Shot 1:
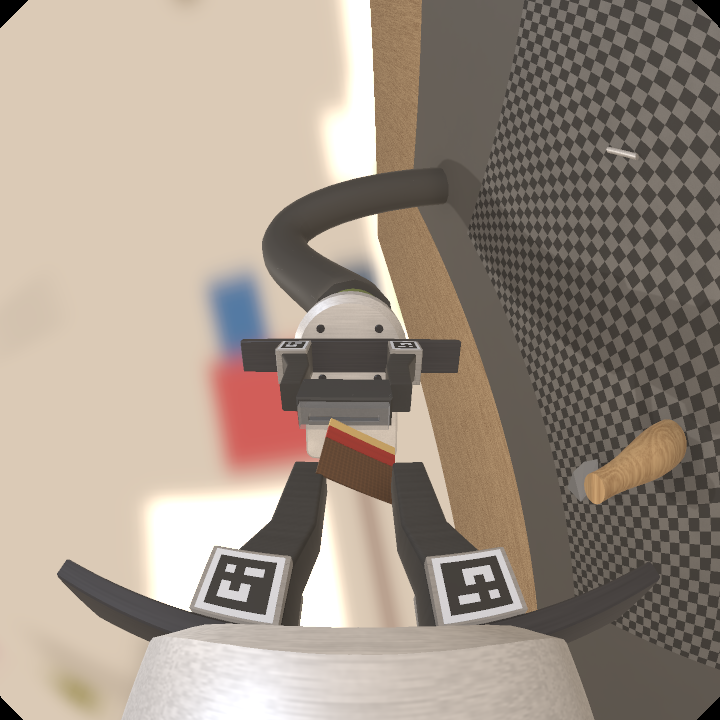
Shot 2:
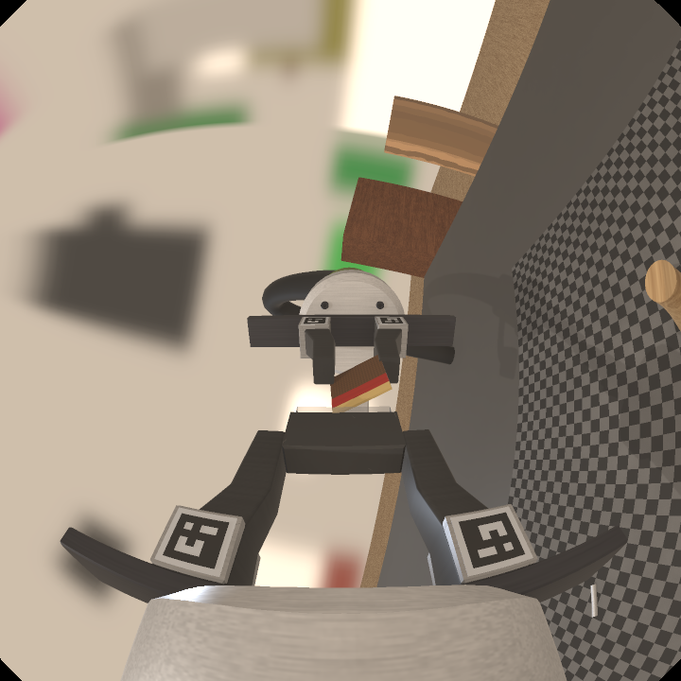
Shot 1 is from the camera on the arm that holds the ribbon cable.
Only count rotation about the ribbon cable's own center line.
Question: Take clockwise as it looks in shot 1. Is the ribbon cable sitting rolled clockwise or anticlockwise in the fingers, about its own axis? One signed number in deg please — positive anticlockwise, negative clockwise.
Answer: -28
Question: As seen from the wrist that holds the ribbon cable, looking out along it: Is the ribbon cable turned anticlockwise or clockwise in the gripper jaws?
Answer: clockwise
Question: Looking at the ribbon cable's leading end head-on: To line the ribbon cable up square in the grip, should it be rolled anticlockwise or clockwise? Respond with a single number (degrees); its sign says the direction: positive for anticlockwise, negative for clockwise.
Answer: -28
